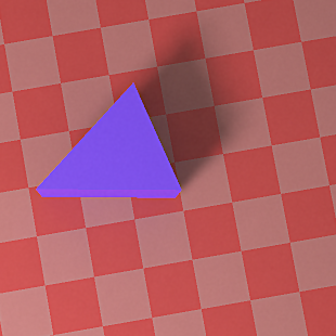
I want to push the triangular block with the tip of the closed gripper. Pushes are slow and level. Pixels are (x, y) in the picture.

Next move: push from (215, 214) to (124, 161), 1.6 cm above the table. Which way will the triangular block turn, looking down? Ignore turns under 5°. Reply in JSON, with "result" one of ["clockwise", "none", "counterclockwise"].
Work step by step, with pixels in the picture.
In the picture, it goes mostly left.
The center of mass is at (116, 159).
The push's line passes through the center of mass.
Pushing left, through the center of mass, slides it with almost no turn.
Answer: {"result": "none"}
